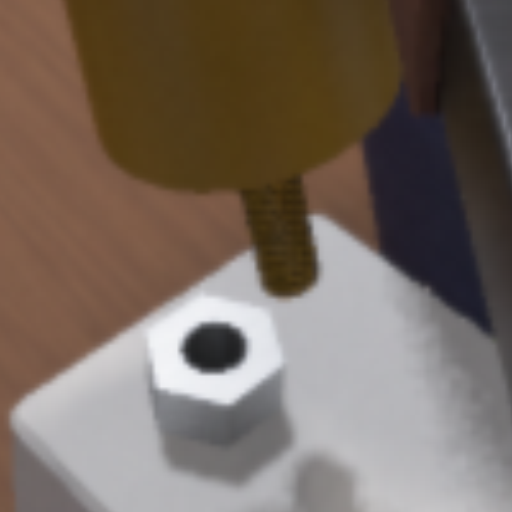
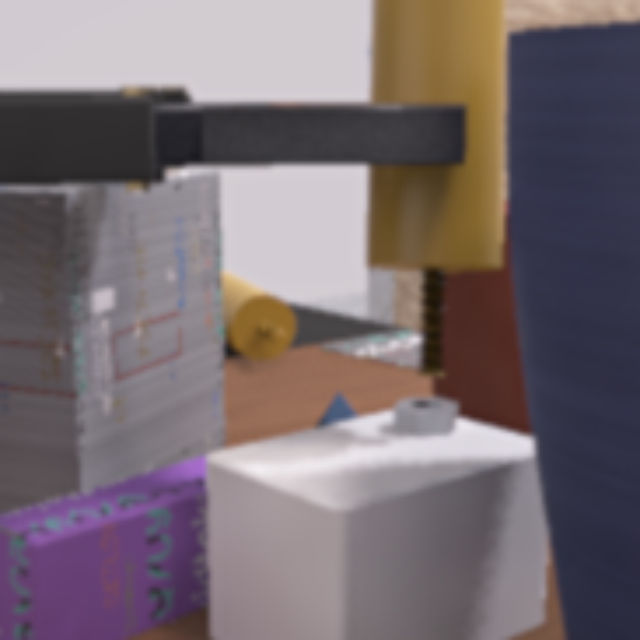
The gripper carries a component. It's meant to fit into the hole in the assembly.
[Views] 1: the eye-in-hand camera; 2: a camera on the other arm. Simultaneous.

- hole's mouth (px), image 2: (426, 404)
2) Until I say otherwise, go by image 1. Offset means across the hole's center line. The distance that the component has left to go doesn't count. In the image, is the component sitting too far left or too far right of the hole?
Right
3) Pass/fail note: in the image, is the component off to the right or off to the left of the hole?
Off to the right
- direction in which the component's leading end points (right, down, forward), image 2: [-0.01, 1.00, 0.05]
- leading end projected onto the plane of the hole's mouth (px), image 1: (288, 343)
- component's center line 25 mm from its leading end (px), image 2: (433, 251)
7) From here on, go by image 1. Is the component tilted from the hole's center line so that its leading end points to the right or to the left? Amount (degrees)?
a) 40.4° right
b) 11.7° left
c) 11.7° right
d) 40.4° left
c
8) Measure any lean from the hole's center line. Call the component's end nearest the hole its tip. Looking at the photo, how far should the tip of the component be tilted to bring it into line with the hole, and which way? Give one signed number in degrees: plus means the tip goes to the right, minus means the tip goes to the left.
-11.7°
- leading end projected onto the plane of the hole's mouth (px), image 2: (429, 413)
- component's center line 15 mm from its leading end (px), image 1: (262, 147)
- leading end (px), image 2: (430, 375)
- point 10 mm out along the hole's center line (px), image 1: (216, 263)
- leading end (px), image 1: (290, 277)
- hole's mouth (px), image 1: (214, 347)
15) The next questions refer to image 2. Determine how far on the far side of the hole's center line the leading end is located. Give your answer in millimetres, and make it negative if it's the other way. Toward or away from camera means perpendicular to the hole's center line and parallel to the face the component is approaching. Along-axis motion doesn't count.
-7.0
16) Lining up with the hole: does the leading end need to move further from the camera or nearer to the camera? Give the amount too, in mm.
7.0 mm further
